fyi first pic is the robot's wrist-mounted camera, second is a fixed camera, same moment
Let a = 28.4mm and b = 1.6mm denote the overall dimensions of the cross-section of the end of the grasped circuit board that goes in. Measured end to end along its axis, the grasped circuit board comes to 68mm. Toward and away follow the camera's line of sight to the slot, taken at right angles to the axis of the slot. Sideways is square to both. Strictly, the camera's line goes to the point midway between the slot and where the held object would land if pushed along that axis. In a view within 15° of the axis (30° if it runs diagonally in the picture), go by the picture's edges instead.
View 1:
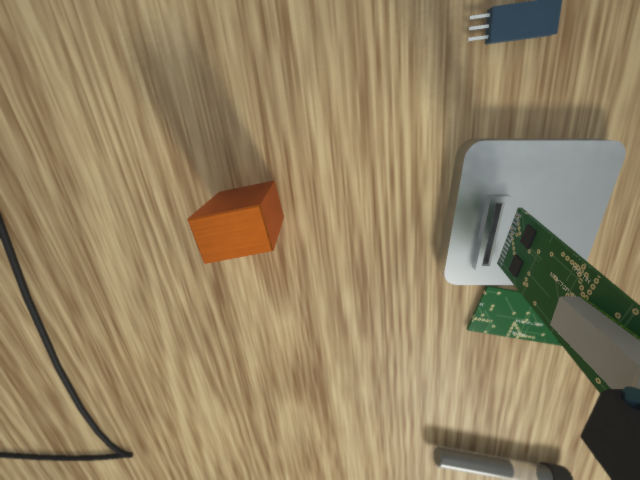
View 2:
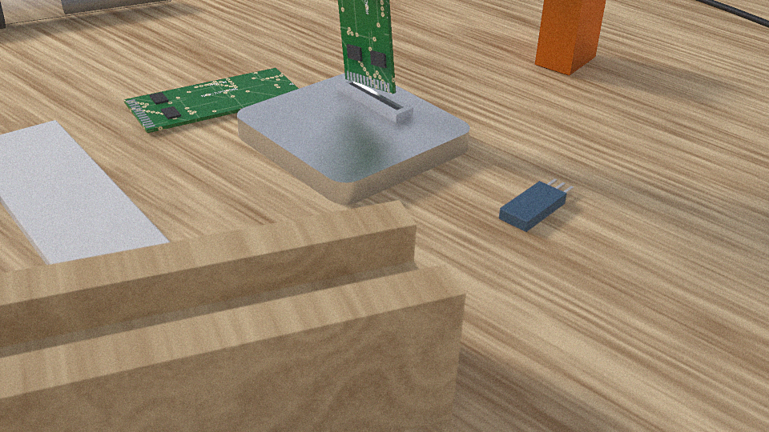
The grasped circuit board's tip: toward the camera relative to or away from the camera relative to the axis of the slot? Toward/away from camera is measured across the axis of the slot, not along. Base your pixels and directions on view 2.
toward
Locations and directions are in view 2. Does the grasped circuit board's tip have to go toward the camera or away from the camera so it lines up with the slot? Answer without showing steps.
away
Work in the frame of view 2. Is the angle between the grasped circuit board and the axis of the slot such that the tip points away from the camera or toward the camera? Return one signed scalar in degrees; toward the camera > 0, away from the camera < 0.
7.3
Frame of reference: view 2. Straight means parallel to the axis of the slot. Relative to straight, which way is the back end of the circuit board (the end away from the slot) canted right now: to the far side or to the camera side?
Far side
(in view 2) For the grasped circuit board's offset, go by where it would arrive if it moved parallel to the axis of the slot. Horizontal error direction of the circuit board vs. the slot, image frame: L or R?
L
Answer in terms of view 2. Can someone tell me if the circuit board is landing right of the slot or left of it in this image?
It's landing left of it.
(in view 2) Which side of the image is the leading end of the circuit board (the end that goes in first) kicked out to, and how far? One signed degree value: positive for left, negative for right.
-6.3°
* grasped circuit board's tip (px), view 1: (508, 236)
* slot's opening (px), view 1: (492, 235)
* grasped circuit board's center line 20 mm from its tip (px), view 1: (535, 264)
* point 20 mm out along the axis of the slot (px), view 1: (518, 254)
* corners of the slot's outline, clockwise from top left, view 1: (497, 203), (503, 203), (488, 264), (483, 264)
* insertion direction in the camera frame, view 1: [0.00, -0.39, 0.92]
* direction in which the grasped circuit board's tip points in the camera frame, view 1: [0.00, -0.54, 0.84]
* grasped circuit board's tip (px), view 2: (370, 86)
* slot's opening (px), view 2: (374, 94)
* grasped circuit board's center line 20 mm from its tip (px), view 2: (365, 36)
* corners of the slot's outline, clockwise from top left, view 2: (347, 82), (352, 80), (401, 107), (396, 109)
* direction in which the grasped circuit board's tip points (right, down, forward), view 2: [0.07, 0.89, 0.46]
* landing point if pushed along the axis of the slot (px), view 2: (369, 98)
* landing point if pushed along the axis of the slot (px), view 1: (501, 232)
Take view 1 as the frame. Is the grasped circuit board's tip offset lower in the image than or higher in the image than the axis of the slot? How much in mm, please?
3.2 mm higher
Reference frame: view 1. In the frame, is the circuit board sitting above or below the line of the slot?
Above
